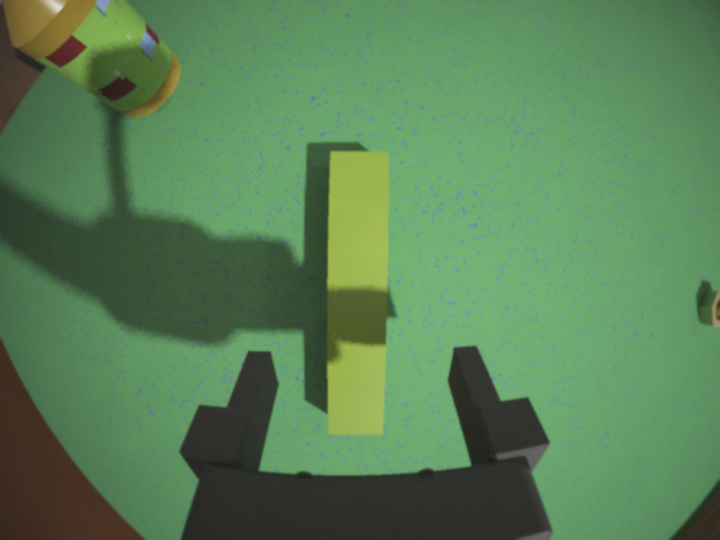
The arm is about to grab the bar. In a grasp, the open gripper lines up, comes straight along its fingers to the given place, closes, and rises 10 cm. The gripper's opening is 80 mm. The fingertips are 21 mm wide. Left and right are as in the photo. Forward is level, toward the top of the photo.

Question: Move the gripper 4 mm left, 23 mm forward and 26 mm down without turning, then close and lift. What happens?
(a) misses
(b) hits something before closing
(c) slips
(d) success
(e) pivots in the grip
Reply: d

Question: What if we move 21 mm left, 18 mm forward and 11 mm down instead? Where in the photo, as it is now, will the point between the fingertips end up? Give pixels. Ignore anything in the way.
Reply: (319, 322)

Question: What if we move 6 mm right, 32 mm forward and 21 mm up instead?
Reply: (378, 301)
